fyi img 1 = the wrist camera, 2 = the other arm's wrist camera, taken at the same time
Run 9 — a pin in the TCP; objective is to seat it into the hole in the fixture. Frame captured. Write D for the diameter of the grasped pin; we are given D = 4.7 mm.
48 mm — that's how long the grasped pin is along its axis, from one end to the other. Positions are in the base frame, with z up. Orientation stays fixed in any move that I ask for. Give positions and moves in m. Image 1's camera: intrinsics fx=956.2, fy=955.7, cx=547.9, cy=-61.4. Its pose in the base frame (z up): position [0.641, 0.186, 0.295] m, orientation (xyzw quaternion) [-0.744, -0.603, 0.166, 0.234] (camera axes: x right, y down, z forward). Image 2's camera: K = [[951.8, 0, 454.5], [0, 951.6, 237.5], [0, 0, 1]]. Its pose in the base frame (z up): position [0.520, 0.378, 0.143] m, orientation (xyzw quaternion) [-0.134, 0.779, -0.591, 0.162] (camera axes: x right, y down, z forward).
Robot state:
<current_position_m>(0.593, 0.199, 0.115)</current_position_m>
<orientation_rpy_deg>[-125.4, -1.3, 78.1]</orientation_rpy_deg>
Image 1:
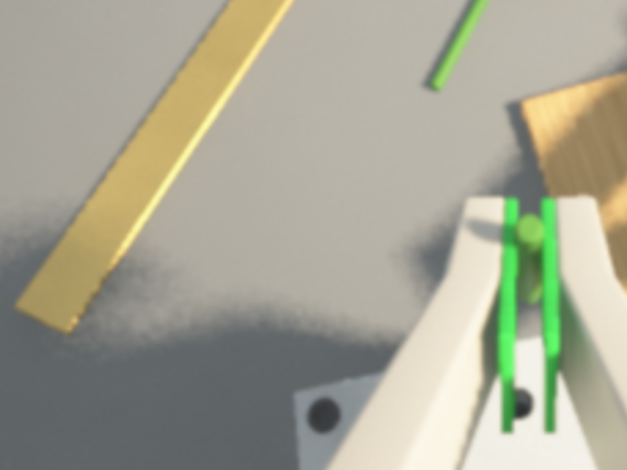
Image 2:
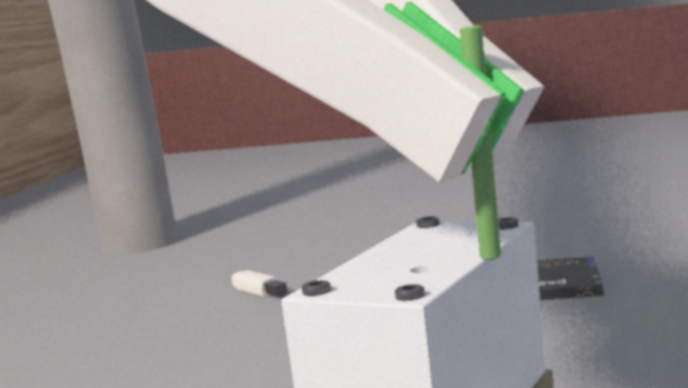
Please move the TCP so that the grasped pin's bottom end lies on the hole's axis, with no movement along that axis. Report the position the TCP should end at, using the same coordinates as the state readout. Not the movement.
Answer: (0.612, 0.193, 0.115)
